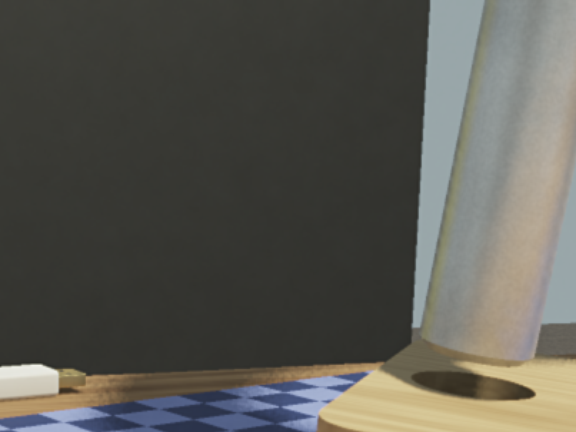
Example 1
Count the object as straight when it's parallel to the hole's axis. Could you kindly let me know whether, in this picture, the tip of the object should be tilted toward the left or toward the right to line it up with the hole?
The tip should be tilted toward the right.

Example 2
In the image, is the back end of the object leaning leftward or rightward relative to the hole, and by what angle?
Rightward, 4°

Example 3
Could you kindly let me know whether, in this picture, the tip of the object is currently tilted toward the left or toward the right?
The tip is tilted toward the left.

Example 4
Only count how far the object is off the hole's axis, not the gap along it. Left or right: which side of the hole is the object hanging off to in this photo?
left

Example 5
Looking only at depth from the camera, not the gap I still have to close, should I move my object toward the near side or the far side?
Toward the far side.

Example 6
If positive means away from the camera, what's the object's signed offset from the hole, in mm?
-6 mm
